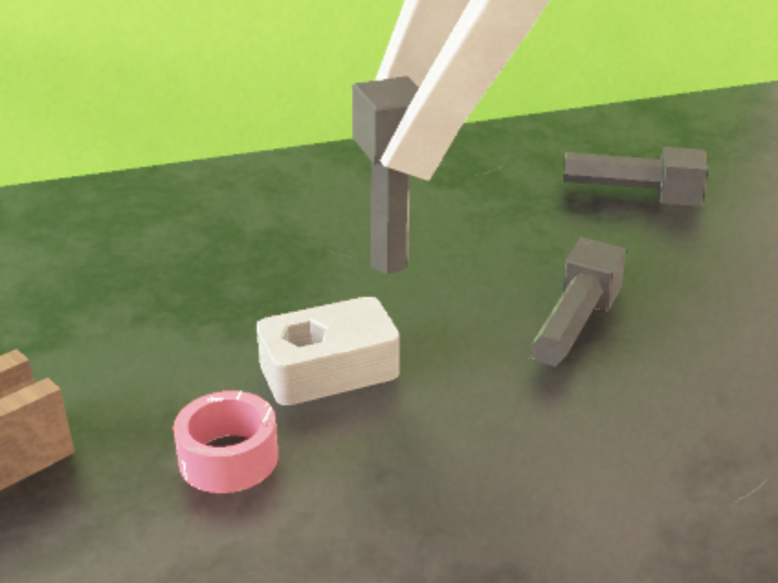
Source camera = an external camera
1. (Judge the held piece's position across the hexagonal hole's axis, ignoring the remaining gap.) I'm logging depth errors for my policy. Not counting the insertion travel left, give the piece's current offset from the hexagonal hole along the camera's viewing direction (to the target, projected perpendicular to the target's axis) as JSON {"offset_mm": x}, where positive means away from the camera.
{"offset_mm": 11}
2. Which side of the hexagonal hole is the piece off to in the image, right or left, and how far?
Right, 38 mm
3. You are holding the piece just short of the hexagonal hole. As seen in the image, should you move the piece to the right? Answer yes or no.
No
